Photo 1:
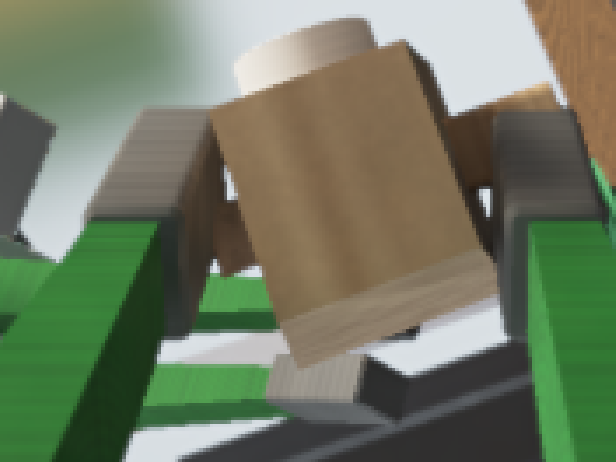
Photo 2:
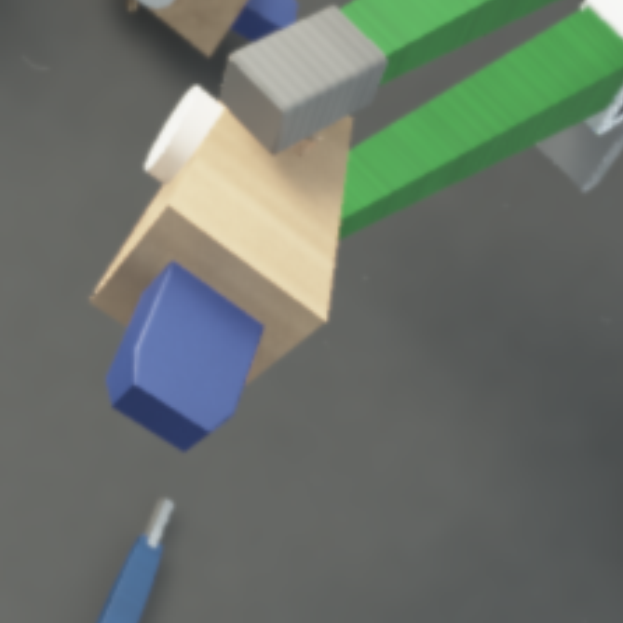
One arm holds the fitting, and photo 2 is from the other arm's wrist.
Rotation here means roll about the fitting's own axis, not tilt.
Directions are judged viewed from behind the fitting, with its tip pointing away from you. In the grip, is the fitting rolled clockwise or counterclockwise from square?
counterclockwise
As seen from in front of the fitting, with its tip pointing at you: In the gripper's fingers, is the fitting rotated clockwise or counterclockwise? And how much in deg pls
clockwise, 20 deg
